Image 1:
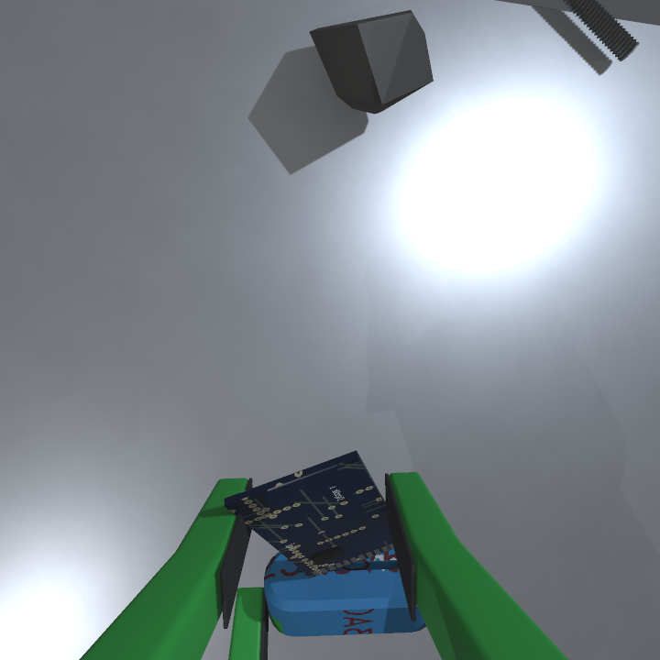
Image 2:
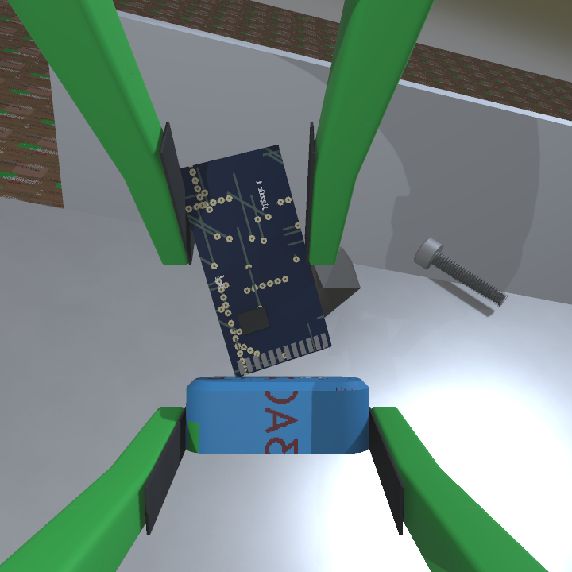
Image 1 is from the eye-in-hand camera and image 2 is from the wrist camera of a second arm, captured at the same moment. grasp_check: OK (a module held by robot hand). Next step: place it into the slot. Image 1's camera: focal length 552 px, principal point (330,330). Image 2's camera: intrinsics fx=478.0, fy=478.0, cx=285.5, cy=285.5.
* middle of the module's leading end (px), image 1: (358,558)
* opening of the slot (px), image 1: (349,566)
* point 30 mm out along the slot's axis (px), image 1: (349,497)
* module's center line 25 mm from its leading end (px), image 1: (331,526)
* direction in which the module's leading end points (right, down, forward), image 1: [0.27, 0.59, 0.76]
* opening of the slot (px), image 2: (275,378)
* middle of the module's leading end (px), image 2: (284,361)
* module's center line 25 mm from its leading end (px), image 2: (257,266)
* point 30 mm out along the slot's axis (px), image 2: (275,259)
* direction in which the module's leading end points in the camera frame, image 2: [0.26, 0.96, 0.13]
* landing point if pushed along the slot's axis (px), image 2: (284,378)
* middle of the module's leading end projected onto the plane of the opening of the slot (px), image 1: (358,566)
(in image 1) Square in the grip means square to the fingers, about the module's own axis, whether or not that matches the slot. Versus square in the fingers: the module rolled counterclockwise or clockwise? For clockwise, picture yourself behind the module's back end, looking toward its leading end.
counterclockwise
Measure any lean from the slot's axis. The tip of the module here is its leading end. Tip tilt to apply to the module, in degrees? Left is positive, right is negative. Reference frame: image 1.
+14°
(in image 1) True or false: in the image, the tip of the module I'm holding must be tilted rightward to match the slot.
False
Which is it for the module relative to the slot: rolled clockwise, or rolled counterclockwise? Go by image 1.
counterclockwise
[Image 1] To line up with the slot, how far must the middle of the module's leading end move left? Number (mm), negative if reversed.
2.2
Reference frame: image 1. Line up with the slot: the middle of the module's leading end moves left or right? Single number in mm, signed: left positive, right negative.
2.2
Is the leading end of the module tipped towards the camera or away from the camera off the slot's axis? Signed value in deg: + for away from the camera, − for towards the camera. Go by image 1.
14
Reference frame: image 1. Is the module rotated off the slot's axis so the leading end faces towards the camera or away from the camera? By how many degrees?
14° away
